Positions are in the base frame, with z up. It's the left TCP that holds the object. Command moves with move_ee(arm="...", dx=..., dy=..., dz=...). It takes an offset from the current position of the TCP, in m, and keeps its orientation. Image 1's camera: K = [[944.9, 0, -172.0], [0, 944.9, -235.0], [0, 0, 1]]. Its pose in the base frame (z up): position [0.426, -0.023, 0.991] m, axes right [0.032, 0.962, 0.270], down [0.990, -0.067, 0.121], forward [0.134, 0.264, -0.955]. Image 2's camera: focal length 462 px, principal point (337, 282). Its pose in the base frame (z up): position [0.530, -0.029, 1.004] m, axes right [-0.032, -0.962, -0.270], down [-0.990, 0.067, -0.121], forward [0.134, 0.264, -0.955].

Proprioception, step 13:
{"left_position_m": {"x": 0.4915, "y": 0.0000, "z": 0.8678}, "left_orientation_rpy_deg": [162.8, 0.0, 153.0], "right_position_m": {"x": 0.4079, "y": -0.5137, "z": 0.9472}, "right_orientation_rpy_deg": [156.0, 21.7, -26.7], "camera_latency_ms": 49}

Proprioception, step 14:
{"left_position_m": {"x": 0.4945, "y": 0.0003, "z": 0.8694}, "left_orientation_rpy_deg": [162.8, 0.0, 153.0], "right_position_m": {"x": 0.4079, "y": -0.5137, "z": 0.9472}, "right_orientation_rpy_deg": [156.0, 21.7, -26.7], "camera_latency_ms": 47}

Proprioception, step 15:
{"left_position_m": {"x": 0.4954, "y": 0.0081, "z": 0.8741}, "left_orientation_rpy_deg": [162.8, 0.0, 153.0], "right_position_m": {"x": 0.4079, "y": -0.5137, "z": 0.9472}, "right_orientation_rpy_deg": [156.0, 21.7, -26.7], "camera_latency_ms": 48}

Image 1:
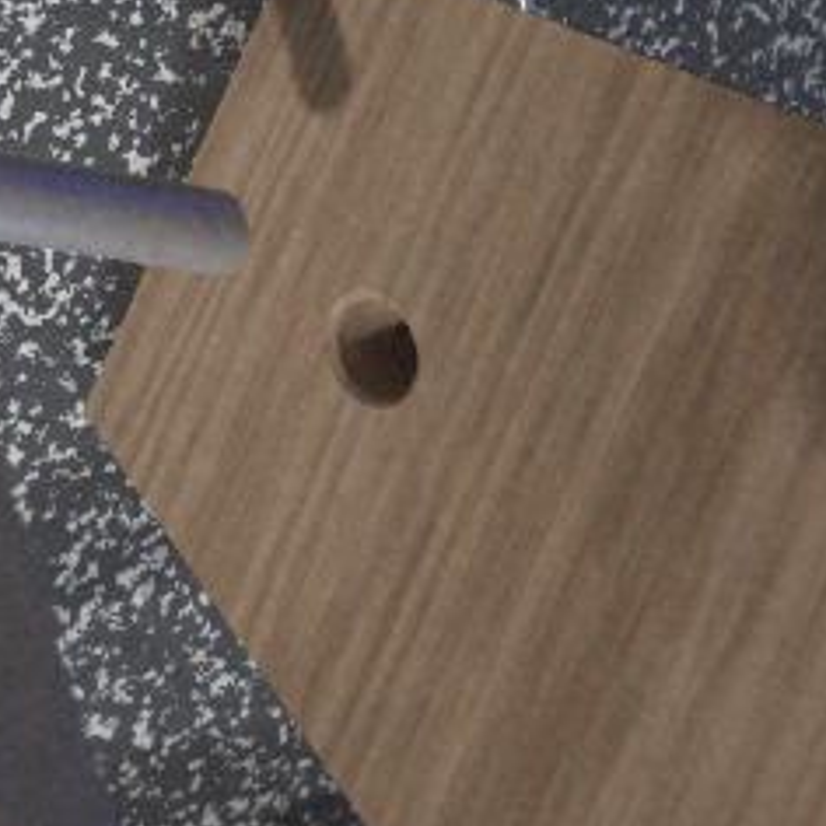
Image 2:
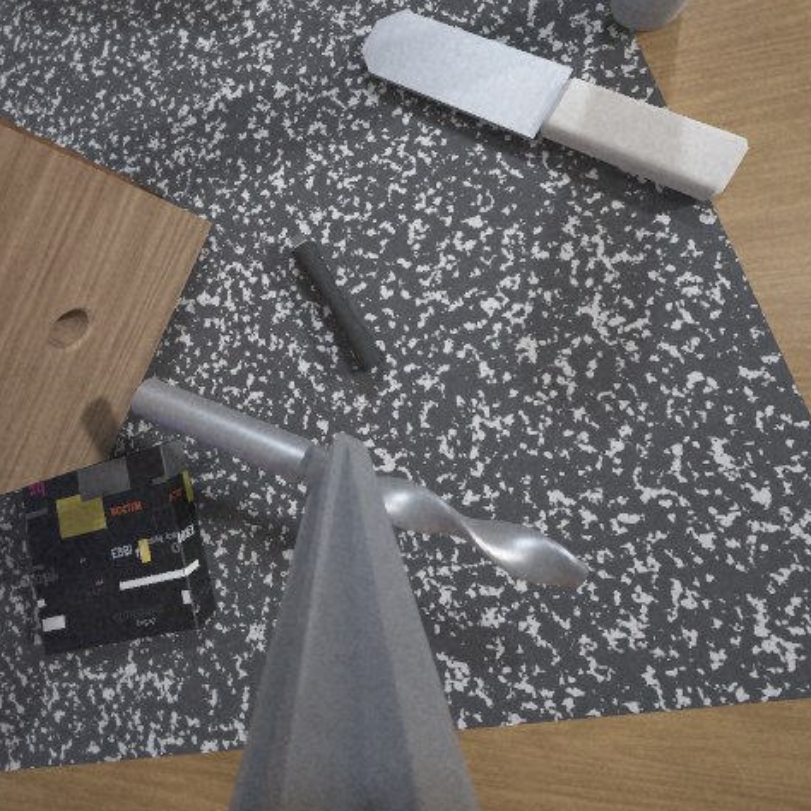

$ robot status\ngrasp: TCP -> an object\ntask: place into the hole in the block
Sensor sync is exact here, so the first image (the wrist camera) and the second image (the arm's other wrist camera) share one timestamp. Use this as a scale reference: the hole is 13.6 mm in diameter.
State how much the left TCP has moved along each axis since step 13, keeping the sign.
{"x": 0.0039, "y": 0.0081, "z": 0.0063}
